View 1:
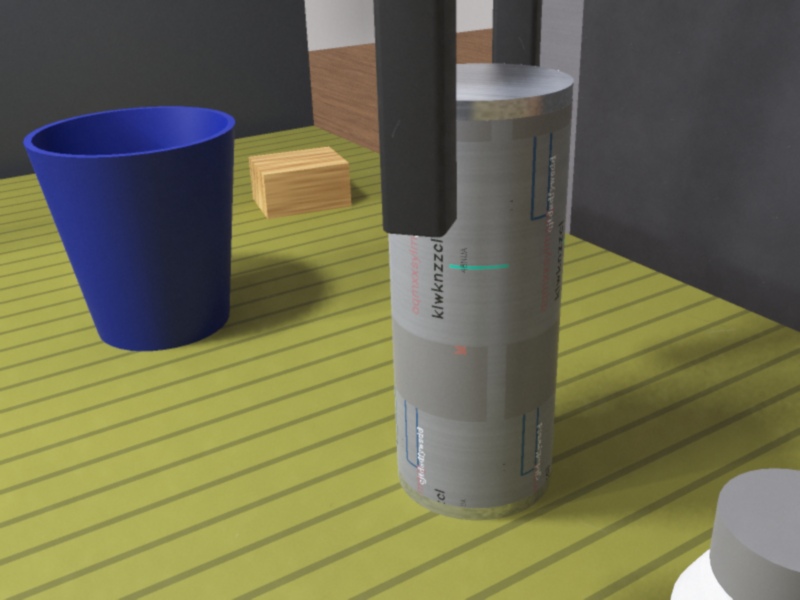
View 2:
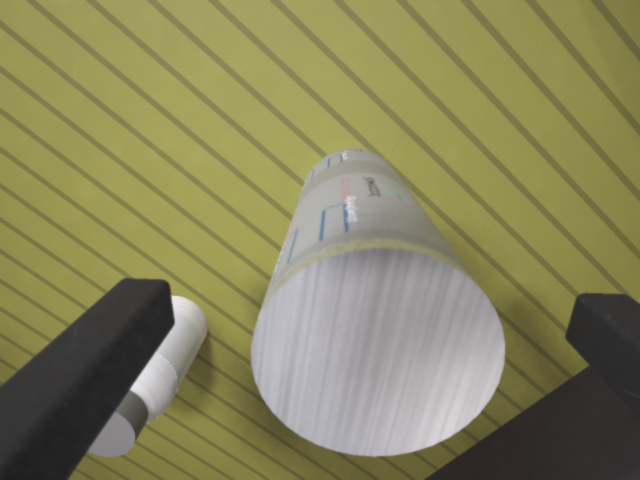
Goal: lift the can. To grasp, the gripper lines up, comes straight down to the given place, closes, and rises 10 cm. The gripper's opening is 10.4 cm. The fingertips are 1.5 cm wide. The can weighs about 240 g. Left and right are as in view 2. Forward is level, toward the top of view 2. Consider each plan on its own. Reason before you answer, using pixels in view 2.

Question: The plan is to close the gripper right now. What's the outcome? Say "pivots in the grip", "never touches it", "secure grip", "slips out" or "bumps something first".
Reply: Open fingertips: (173, 303) and (568, 316)
Their height above the table: 11.2 cm
Way in: clear.
The fingers overlap it by 2.2 cm from their tips.
Width at the pads: 5.2 cm
Once gripped, the pads press on it head-on.
Weight: about 240 g
Center of mass: (358, 245), 0.1 cm horizontally from the middle of where it's gripped
The pads can hold that.
Answer: secure grip

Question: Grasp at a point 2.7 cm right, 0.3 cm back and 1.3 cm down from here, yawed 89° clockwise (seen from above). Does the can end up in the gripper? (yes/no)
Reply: Open fingertips: (481, 110) and (439, 430)
Their height above the table: 9.9 cm
Way in: clear.
The fingers overlap it by 3.5 cm from their tips.
They meet a corner or a slope.
That's too steep for friction to hold.
Answer: no

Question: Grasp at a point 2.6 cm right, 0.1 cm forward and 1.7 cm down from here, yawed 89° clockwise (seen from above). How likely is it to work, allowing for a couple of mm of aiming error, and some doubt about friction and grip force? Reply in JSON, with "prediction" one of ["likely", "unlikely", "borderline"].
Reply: Open fingertips: (474, 95) and (435, 413)
Their height above the table: 9.5 cm
Way in: clear.
The fingers overlap it by 3.9 cm from their tips.
They meet a corner or a slope.
That's too steep for friction to hold.
Answer: {"prediction": "unlikely"}

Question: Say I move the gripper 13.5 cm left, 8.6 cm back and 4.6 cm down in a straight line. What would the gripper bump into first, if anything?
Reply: Path of the gripper's tip: (368, 309) to (62, 412)
Height above the table: 11.2 cm to 6.6 cm
After 3.7 cm, a finger hits the can at (473, 417).
Answer: The can

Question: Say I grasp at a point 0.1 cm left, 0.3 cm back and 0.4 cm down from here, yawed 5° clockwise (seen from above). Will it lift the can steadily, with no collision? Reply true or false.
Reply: Open fingertips: (177, 289) and (550, 330)
Their height above the table: 10.7 cm
Way in: clear.
The fingers overlap it by 2.7 cm from their tips.
Width at the pads: 5.2 cm
Once gripped, the pads press on it head-on.
Weight: about 240 g
Center of mass: (358, 245), 0.3 cm horizontally from the middle of where it's gripped
The pads can hold that.
Answer: true
